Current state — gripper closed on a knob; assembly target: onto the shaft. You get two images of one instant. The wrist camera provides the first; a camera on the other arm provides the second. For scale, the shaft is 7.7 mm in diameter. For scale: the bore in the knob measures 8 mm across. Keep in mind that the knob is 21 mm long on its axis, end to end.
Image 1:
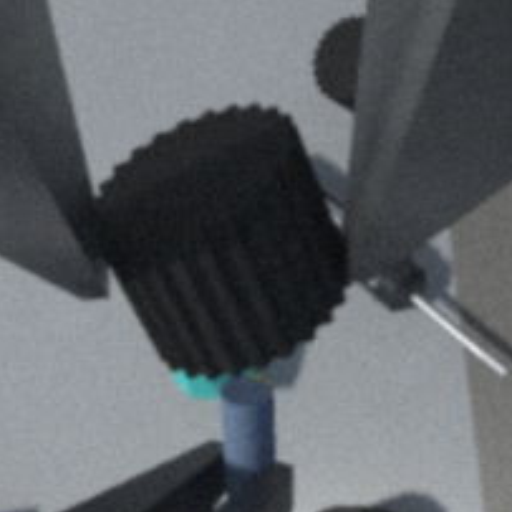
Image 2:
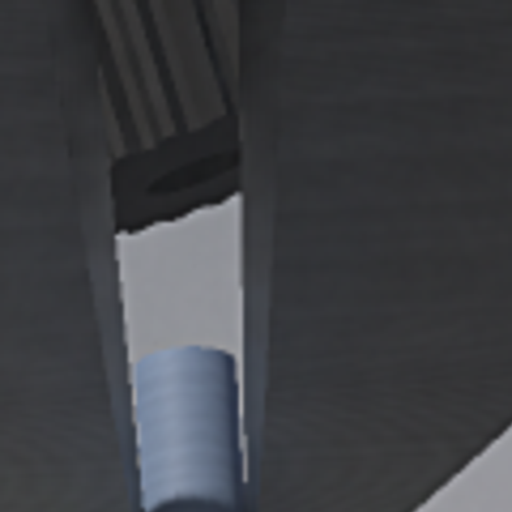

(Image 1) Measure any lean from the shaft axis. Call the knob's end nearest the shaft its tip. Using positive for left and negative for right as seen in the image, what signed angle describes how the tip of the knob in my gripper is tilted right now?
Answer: -20°

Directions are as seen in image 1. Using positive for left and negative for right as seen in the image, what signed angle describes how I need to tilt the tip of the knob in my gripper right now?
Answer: 20°

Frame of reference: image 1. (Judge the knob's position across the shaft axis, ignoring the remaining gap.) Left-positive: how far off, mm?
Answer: -1.3 mm

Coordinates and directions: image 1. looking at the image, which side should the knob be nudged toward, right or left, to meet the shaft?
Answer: left

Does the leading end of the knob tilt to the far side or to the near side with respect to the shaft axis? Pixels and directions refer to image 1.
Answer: Far side

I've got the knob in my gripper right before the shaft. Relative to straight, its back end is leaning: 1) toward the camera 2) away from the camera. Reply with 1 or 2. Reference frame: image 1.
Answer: 1

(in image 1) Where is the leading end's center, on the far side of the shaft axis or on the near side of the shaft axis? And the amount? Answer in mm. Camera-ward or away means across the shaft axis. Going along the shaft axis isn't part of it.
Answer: 1.3 mm to the near side

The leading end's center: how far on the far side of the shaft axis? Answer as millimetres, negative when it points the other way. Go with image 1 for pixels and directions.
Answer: -1.3
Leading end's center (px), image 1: [252, 306]
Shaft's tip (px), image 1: [246, 390]
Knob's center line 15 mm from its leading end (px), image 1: [207, 212]
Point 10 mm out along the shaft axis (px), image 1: [243, 328]
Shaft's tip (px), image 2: [185, 366]
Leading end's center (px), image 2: [196, 172]
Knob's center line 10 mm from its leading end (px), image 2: [152, 31]
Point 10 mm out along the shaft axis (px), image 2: [176, 231]
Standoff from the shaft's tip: 14.0 mm
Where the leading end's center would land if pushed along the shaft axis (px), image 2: [209, 363]
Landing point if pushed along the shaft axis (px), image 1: [256, 395]
